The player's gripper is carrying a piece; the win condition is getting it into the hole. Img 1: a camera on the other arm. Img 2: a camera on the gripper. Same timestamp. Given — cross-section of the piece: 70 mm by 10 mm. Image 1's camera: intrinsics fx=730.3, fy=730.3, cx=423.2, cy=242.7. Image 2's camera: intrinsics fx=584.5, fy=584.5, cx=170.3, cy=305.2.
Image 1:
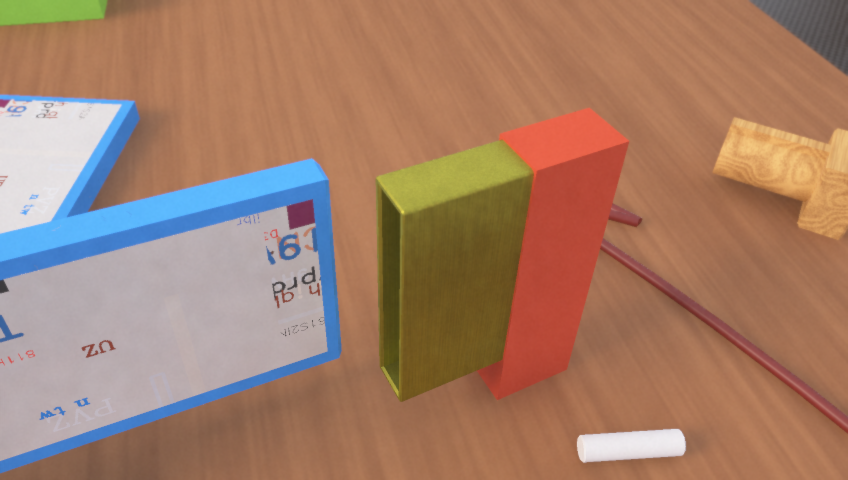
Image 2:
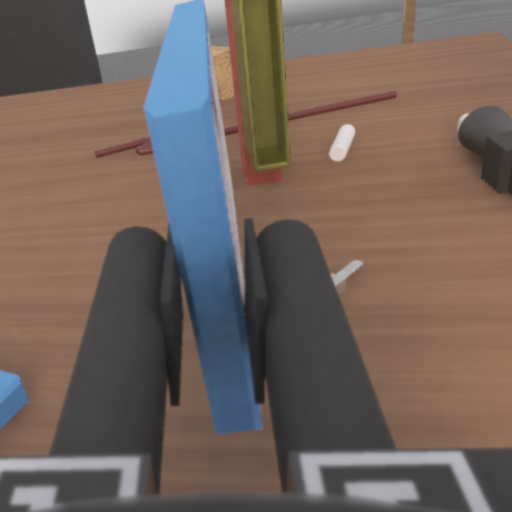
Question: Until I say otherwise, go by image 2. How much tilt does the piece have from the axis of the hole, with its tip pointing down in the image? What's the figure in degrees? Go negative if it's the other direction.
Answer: 0
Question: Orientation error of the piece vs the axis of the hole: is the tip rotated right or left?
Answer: right
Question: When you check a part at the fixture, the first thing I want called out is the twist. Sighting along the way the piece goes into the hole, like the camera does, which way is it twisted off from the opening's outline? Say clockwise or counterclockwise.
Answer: counterclockwise
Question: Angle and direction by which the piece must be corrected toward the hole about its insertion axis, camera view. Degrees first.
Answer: 2° clockwise
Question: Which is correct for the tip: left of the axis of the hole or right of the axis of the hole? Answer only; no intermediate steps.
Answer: left
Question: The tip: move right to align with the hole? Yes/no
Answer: yes
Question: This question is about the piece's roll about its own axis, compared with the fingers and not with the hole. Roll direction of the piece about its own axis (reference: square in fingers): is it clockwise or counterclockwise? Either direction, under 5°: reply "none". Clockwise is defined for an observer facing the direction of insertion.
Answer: counterclockwise
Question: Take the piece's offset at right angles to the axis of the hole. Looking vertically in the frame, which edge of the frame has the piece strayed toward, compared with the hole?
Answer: The bottom edge
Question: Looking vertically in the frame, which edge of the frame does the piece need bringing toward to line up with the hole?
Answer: The top edge
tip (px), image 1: (331, 266)
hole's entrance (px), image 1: (389, 301)
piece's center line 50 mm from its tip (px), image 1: (153, 318)
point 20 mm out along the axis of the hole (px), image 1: (319, 327)
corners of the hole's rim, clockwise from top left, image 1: (378, 187), (399, 214), (397, 394), (381, 367)
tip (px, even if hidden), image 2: (206, 103)
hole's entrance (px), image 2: (265, 74)
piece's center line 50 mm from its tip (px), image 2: (207, 145)
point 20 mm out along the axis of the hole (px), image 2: (273, 87)
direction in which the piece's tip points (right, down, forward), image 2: [0.04, -0.55, 0.84]
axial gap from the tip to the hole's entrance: 7.2 mm
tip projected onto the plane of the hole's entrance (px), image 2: (205, 98)
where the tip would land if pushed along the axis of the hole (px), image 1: (354, 258)
